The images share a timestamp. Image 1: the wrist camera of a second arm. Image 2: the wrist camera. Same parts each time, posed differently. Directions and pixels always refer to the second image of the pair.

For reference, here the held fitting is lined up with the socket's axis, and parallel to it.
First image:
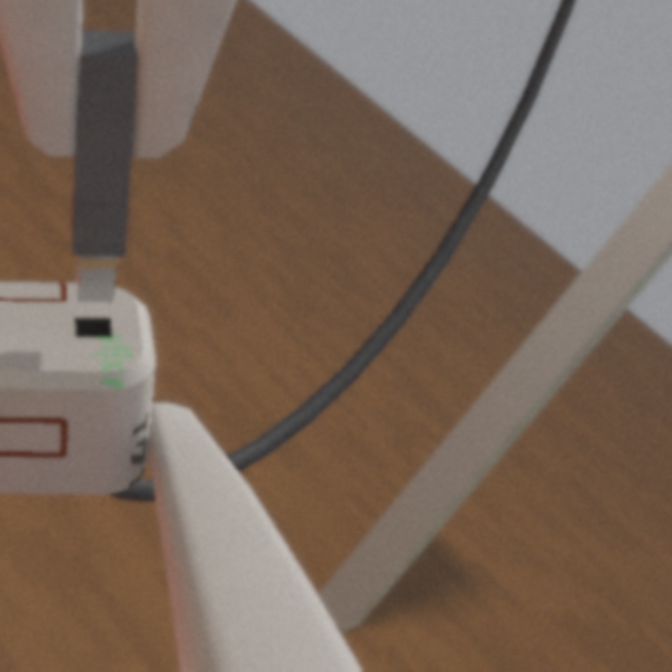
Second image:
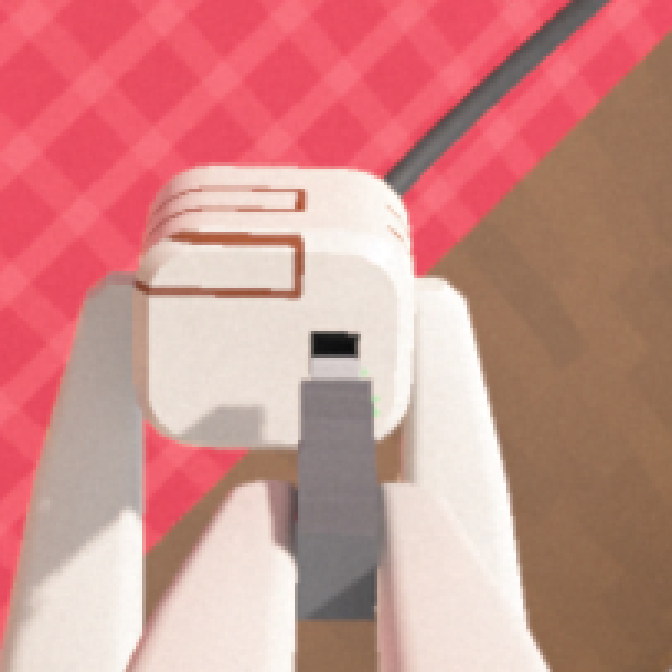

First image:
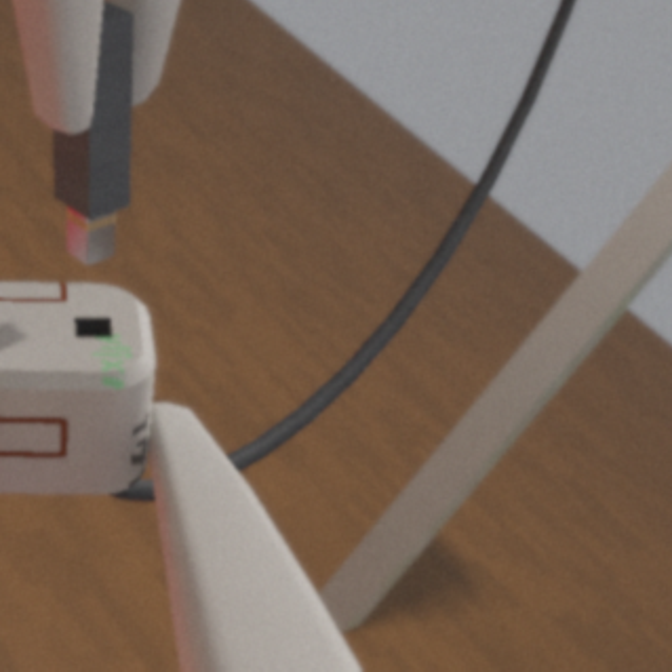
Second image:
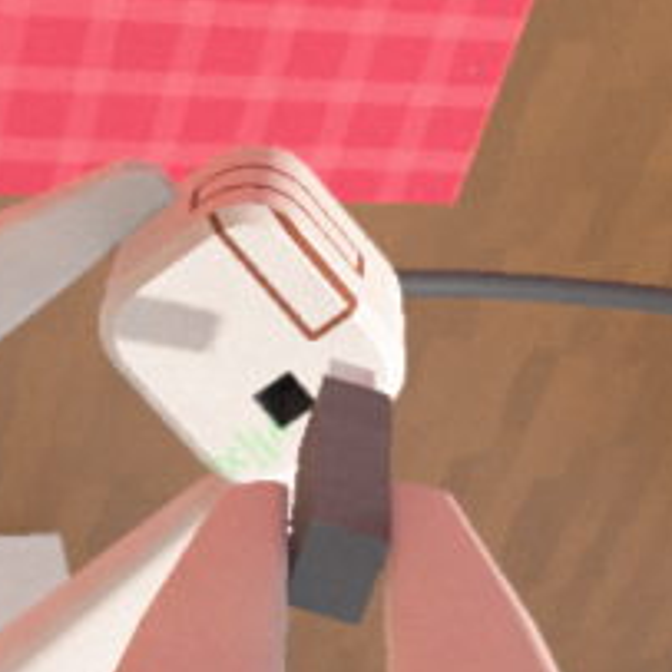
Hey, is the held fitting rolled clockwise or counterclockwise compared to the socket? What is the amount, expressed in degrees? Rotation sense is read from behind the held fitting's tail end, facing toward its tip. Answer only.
34 degrees counterclockwise
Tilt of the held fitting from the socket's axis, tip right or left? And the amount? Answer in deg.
1 degree right
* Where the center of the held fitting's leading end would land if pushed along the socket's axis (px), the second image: (347, 353)

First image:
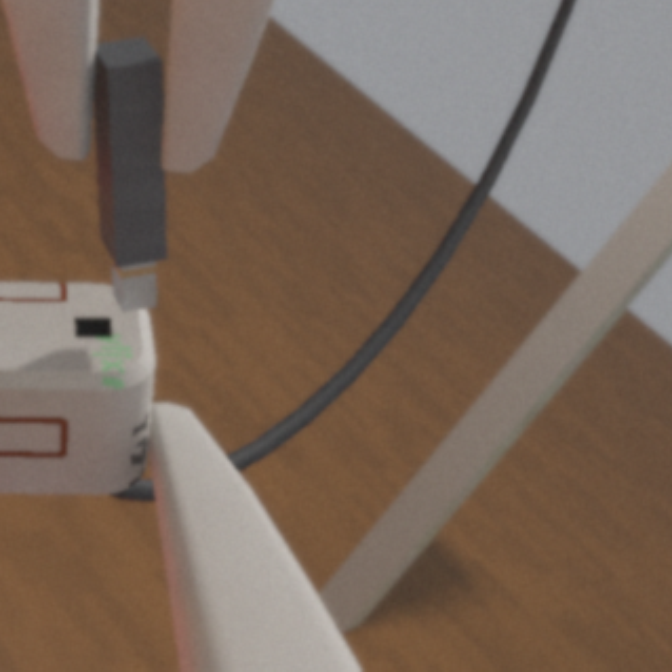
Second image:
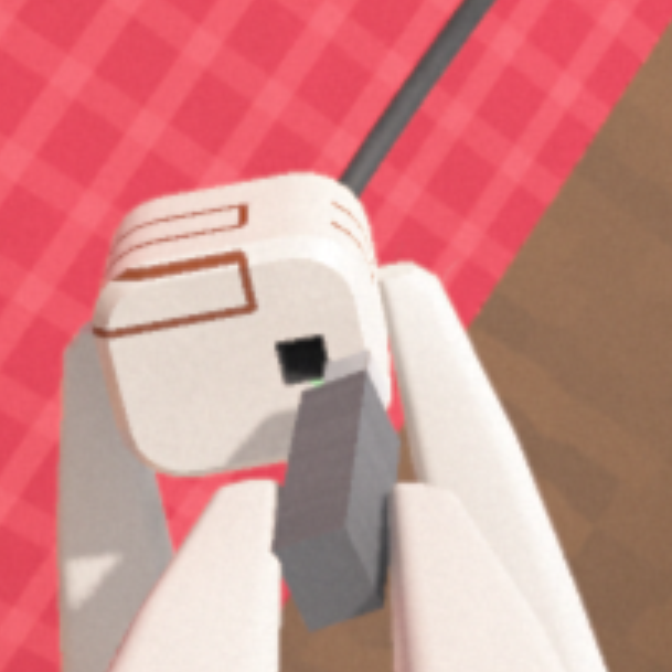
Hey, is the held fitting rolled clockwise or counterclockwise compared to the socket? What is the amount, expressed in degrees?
12 degrees counterclockwise
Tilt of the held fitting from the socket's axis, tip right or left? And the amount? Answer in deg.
5 degrees right
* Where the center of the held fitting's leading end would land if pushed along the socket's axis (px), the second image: (356, 354)

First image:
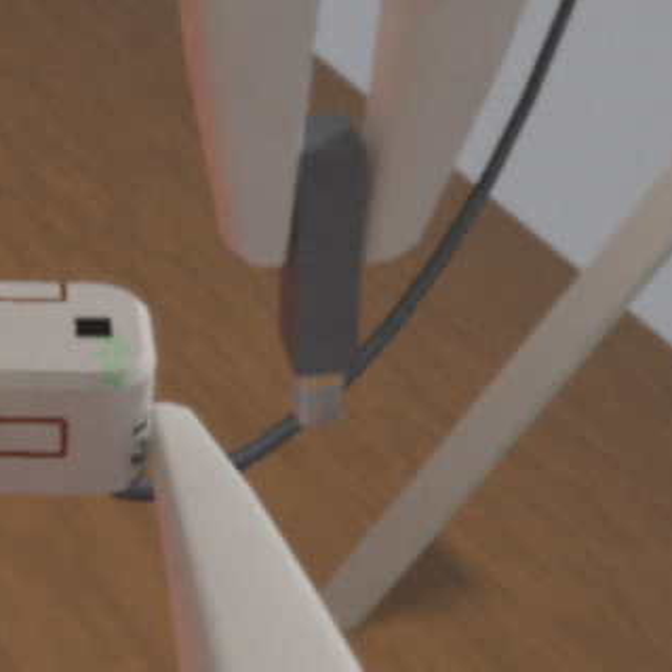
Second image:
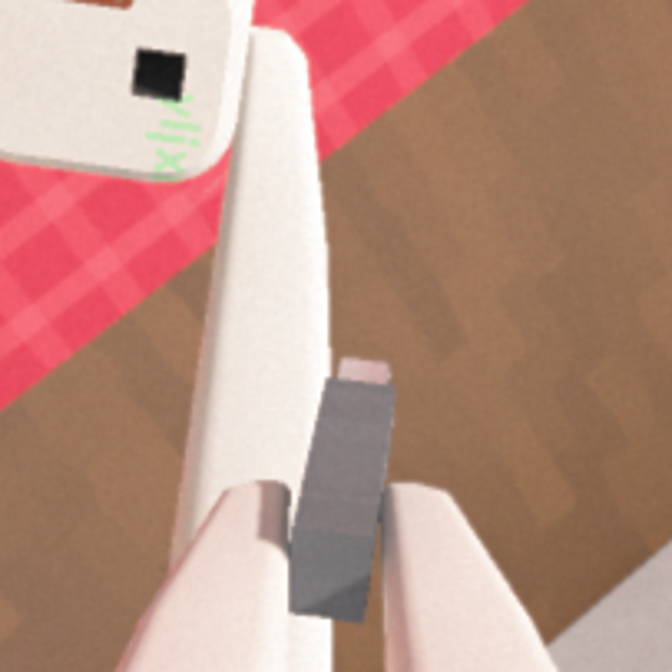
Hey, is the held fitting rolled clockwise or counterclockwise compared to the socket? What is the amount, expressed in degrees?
3 degrees counterclockwise
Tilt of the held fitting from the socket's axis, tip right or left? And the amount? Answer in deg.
6 degrees right
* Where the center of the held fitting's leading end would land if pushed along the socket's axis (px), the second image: (362, 352)
